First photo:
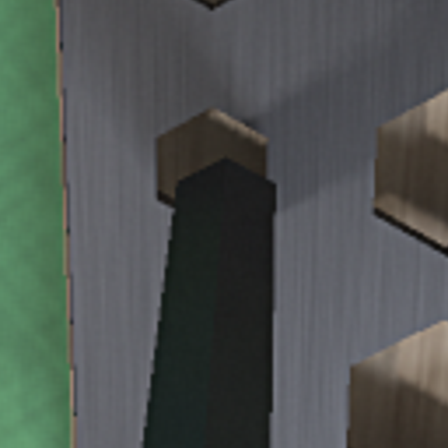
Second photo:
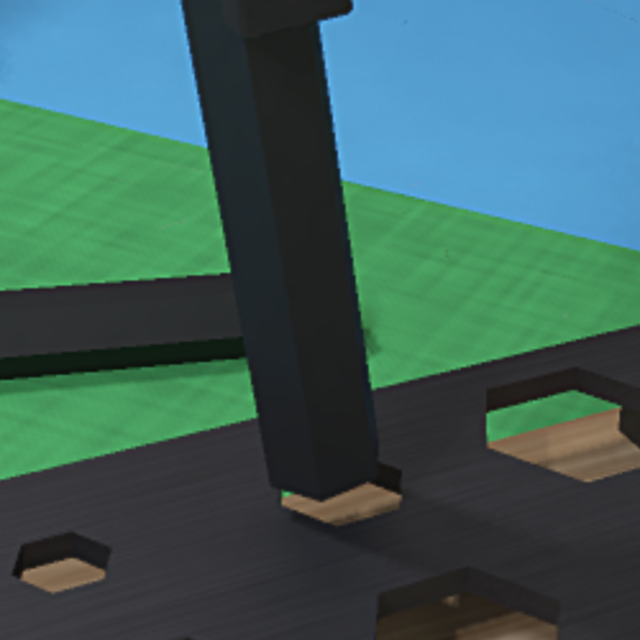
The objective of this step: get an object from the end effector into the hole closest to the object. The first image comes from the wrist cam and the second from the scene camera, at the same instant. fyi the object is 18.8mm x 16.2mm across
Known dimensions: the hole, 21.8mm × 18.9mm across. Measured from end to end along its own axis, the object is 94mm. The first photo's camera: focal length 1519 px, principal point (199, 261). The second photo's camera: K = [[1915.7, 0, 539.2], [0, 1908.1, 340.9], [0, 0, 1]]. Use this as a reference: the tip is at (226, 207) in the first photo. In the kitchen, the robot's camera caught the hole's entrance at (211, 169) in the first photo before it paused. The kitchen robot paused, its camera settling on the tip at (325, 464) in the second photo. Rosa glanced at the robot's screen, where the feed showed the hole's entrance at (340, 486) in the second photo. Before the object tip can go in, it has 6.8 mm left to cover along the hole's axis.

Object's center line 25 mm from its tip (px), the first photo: (220, 291)
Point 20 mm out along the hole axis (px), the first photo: (207, 213)
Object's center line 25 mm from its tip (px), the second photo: (303, 329)
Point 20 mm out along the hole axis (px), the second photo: (343, 378)
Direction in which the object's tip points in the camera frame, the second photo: [0.07, 0.83, 0.55]
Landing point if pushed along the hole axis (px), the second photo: (324, 501)
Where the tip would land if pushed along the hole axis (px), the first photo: (227, 193)

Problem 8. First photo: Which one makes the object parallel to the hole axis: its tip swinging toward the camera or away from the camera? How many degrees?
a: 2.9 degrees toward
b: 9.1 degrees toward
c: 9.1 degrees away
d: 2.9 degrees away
c

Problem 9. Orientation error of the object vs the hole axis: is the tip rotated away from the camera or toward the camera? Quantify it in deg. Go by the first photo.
Toward, 9.1 degrees

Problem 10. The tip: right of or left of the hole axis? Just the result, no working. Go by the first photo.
Right

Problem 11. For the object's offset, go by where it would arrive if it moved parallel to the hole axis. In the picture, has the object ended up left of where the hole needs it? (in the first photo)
No

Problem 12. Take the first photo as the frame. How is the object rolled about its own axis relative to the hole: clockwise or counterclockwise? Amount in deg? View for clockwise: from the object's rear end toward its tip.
Clockwise, 0.1 degrees

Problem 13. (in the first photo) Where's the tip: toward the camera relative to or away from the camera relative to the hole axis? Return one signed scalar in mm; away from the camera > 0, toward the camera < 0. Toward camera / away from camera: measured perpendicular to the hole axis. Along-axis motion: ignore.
+3.9

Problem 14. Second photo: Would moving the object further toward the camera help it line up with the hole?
No
